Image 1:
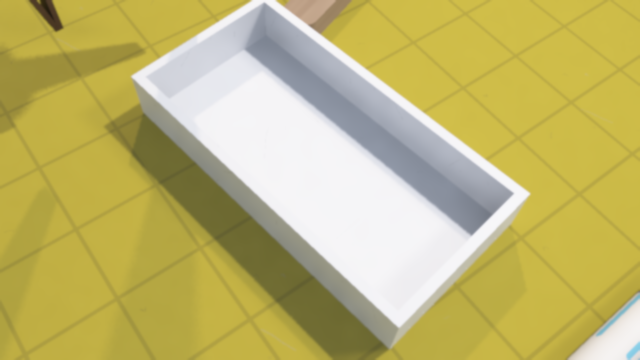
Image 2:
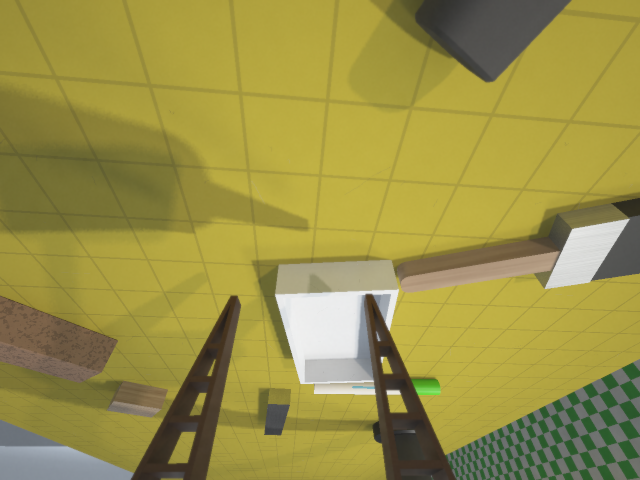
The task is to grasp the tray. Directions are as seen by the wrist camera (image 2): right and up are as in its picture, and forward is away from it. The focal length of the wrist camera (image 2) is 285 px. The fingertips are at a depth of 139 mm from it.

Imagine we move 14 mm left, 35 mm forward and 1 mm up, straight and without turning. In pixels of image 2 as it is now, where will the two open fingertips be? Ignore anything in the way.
(232, 287) and (332, 285)

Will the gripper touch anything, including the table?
Yes

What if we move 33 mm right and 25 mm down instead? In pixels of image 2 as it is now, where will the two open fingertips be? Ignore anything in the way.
(307, 352) and (432, 350)

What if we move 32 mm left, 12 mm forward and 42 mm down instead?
(185, 374) and (300, 373)

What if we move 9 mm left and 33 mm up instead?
(221, 232) and (346, 230)

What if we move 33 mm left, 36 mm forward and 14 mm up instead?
(201, 265) and (301, 264)

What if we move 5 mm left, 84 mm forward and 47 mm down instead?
(263, 337) and (341, 336)

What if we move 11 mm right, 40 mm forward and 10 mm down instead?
(274, 302) and (371, 300)

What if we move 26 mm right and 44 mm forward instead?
(299, 286) and (394, 284)

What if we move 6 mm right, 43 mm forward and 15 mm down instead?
(267, 309) and (363, 308)
